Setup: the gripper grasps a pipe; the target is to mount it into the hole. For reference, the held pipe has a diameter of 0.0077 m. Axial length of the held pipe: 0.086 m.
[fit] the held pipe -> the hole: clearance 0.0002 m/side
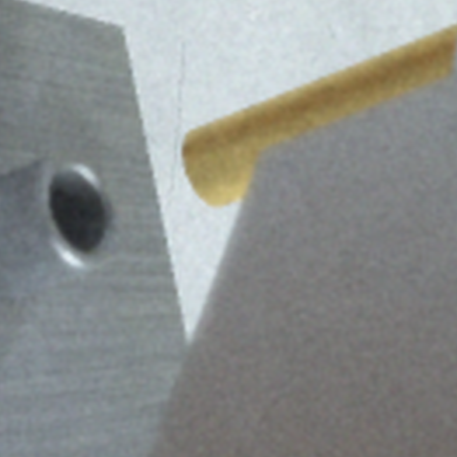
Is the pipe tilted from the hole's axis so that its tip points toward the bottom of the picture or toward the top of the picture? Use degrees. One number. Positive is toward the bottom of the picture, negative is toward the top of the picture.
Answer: 0
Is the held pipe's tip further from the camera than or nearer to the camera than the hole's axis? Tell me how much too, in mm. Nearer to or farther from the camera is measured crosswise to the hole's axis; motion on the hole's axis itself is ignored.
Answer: further, 0.4 mm
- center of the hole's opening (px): (81, 208)
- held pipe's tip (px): (207, 167)
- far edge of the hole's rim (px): (105, 199)
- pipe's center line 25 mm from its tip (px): (448, 73)
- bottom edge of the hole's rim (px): (97, 248)
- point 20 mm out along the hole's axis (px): (265, 136)
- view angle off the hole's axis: 55°
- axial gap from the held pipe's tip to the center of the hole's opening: 13.3 mm
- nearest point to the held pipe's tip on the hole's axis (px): (202, 160)
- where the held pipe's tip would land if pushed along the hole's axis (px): (87, 215)
